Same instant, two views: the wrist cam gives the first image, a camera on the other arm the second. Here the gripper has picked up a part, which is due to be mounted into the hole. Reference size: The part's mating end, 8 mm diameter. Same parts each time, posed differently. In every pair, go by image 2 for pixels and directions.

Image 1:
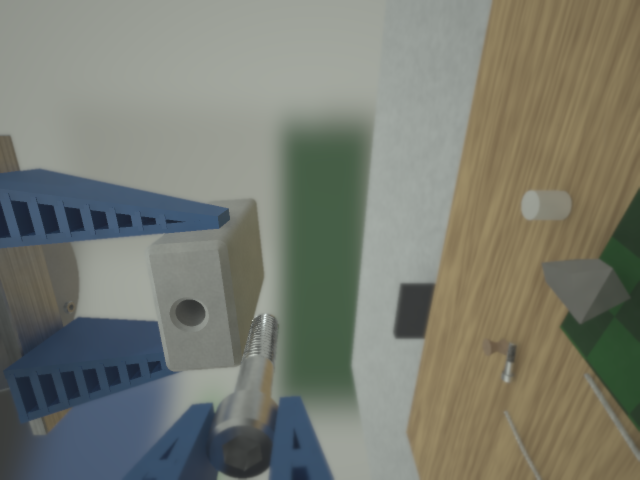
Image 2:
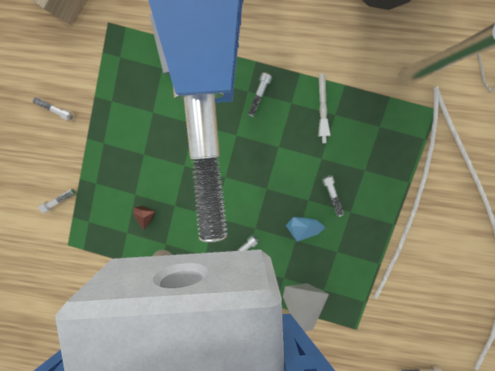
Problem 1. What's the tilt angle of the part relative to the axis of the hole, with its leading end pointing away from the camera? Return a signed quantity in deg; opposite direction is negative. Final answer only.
-1

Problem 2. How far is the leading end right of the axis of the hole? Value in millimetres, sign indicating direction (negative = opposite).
8.1

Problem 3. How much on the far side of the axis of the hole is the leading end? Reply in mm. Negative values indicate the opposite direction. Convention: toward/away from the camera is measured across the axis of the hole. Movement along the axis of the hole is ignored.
19.7

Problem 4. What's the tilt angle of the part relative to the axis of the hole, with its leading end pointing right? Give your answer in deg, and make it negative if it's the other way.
1

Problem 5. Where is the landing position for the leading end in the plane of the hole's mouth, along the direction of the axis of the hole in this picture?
(213, 238)

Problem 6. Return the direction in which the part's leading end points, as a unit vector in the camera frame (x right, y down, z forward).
[0.08, 0.99, 0.14]

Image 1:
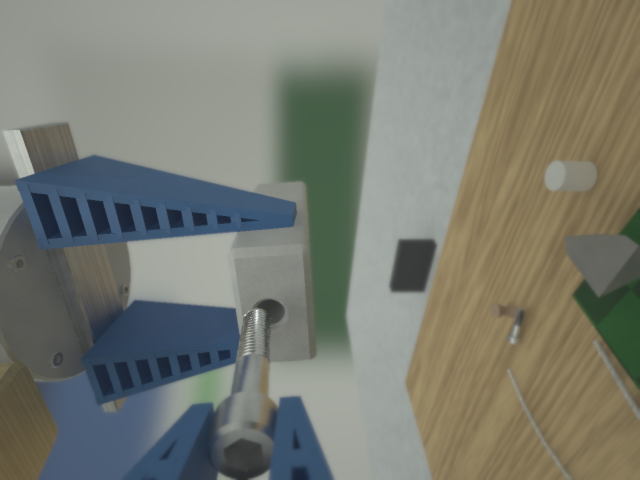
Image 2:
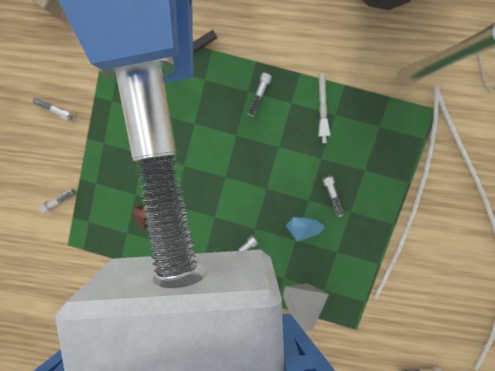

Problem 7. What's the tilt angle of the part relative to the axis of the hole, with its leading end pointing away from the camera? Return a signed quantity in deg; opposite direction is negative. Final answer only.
-5

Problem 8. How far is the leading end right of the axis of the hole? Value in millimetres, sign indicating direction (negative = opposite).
-0.7

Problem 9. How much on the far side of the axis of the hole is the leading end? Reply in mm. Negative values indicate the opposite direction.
-3.4

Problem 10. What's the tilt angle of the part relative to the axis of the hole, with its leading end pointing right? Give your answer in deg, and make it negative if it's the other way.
5

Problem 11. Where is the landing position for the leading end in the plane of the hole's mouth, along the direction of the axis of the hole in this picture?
(178, 282)

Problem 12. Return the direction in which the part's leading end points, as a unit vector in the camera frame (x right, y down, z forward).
[0.16, 0.98, 0.09]

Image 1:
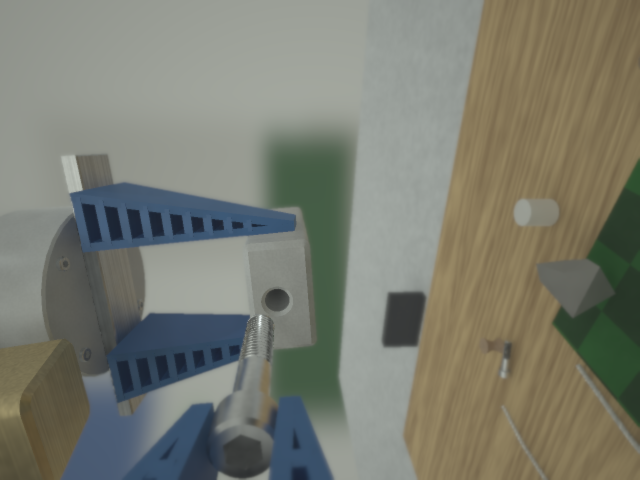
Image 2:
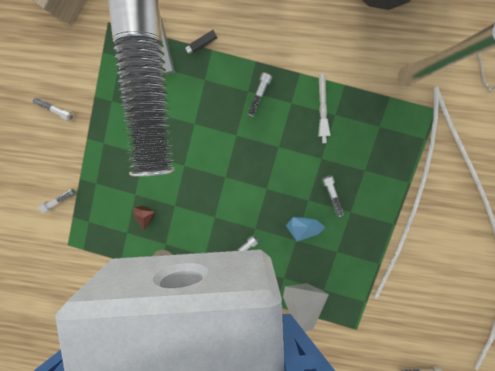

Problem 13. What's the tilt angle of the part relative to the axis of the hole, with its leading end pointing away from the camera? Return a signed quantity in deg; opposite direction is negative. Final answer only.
0

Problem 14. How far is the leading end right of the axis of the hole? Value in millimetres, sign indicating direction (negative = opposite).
-3.2

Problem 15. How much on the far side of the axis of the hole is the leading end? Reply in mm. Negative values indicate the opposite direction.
-3.3

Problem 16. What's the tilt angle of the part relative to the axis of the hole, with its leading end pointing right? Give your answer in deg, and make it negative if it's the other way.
0

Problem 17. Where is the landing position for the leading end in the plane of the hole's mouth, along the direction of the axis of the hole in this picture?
(164, 285)

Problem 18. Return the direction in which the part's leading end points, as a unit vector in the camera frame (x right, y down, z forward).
[0.06, 0.99, 0.15]

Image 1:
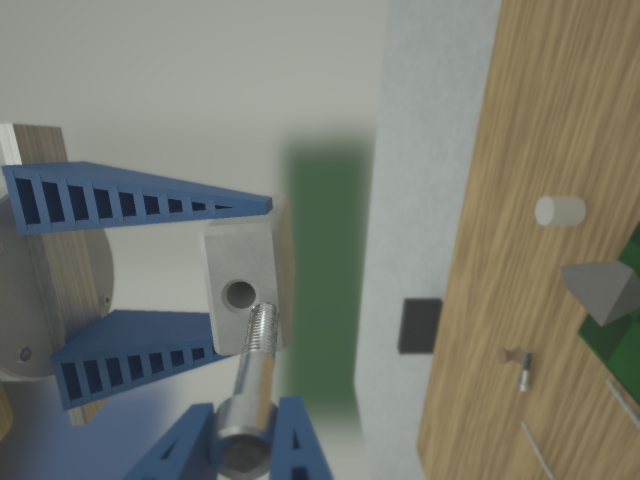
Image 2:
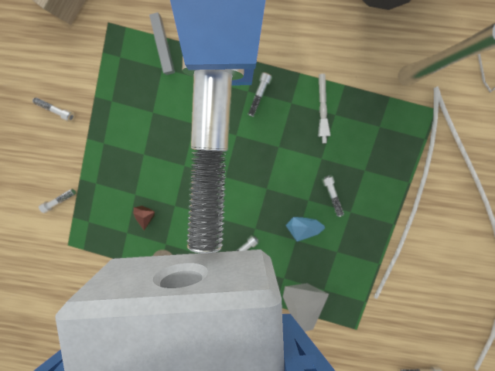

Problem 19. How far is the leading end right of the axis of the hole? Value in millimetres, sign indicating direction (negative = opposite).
5.4

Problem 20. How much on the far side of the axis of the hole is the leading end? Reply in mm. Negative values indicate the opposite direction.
5.9

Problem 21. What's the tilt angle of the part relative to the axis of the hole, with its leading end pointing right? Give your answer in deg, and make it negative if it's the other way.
-7

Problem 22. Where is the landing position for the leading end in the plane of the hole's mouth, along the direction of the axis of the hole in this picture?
(205, 259)

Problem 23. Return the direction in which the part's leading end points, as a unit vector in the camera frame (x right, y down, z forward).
[-0.07, 0.99, 0.15]

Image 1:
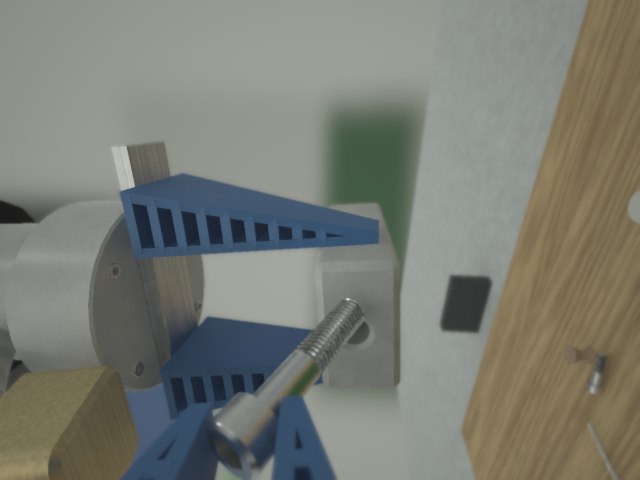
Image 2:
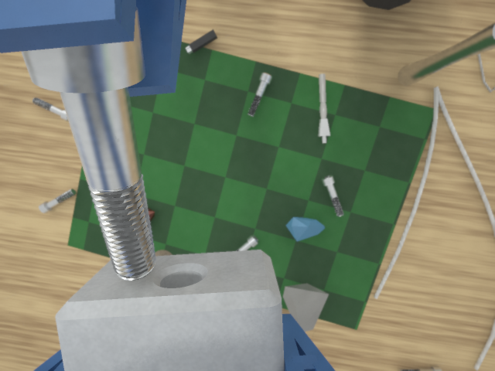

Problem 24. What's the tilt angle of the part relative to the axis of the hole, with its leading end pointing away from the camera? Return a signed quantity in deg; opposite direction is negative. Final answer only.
30

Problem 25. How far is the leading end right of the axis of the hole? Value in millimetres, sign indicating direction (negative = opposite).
-8.3

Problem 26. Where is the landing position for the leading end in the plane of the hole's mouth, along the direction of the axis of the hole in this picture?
(137, 278)

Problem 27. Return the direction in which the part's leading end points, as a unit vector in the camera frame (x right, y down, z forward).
[-0.08, 0.79, 0.61]

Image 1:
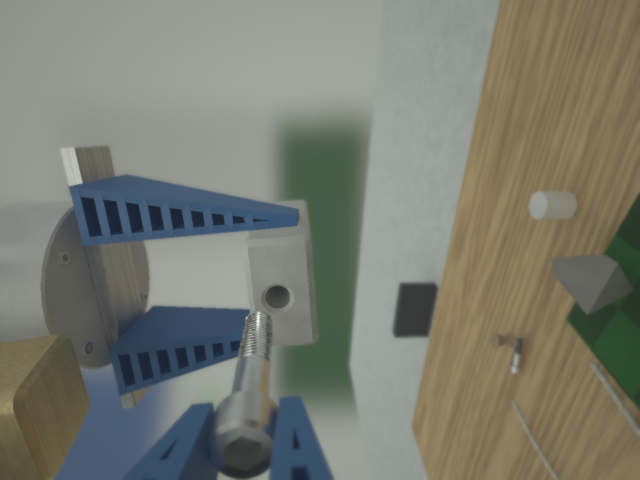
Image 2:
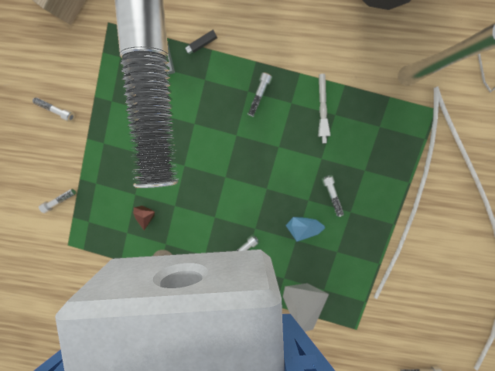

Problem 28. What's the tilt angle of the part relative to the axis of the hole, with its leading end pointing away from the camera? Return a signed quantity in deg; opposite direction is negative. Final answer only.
-2

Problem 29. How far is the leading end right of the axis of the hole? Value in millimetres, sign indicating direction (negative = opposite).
-2.7

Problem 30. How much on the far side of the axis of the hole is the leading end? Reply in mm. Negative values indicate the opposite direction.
-3.5

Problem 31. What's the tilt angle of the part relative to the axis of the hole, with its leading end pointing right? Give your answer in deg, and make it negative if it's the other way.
-1

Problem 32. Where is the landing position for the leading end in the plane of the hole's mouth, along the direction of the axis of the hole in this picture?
(167, 285)

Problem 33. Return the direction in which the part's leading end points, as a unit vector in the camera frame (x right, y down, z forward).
[0.06, 0.99, 0.11]
